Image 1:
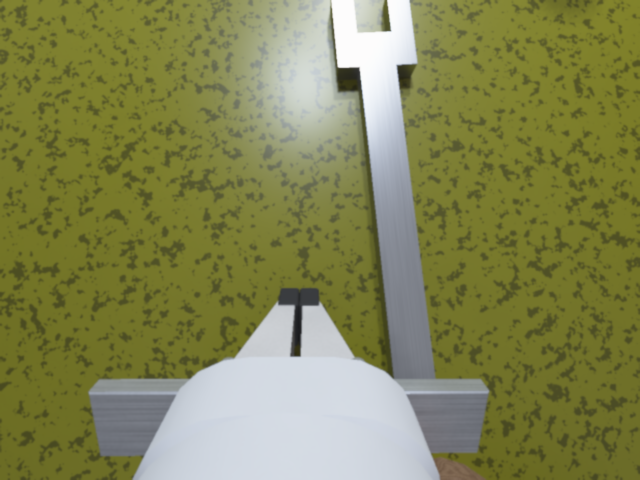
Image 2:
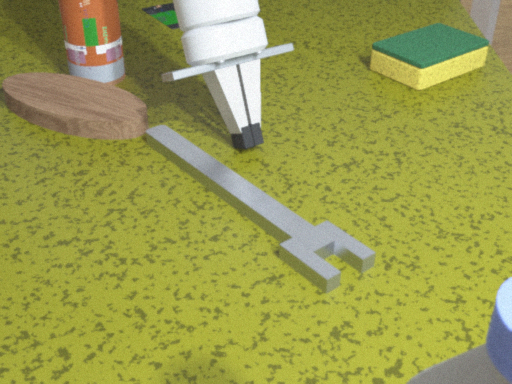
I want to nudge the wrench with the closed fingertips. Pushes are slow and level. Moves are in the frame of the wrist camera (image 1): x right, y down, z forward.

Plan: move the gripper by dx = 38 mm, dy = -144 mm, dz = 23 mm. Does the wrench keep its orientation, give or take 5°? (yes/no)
no
